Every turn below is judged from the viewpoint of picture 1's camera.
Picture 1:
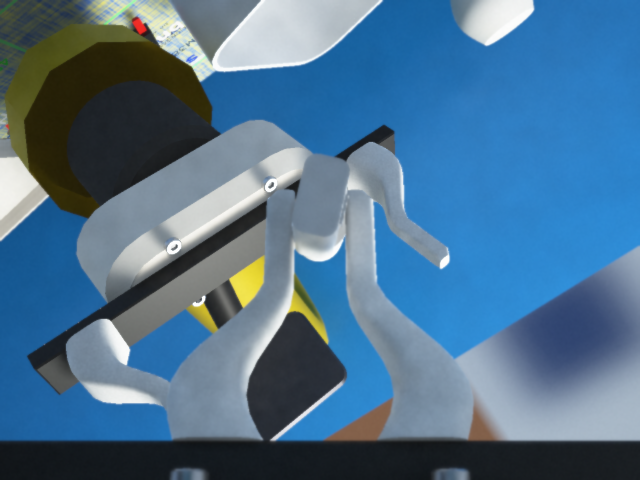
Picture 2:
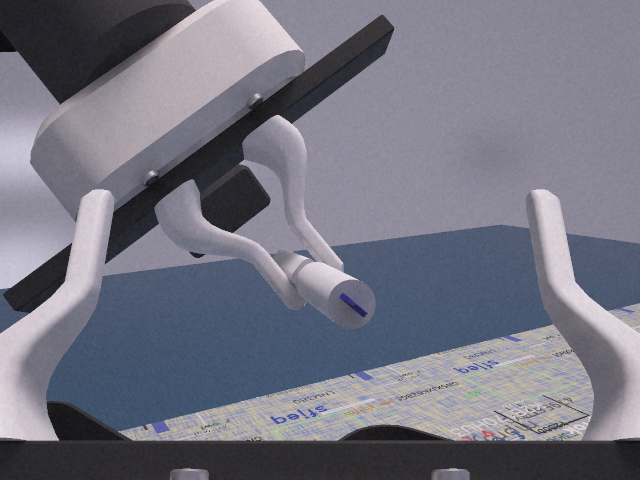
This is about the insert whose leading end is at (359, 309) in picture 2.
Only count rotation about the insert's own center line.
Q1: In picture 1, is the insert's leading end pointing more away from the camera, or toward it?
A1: Away
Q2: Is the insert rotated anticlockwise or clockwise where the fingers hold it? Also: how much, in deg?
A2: Clockwise, 13°
